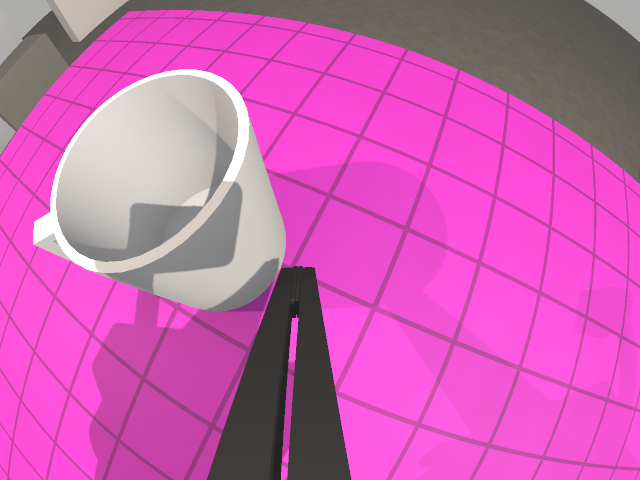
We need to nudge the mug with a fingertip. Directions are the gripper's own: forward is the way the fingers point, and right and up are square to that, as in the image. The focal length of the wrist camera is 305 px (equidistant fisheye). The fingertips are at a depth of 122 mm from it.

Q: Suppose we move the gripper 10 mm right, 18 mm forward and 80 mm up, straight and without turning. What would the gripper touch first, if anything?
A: Nothing
